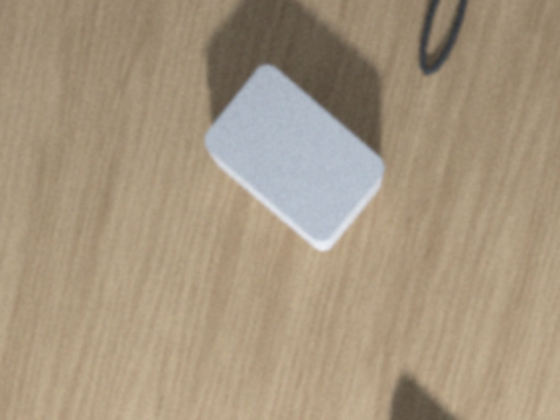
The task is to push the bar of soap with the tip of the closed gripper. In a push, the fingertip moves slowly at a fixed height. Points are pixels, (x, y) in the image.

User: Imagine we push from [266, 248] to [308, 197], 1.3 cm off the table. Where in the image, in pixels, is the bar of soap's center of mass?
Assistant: [296, 161]

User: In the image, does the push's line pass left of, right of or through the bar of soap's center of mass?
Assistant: Right of it

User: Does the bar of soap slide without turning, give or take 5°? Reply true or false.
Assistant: false
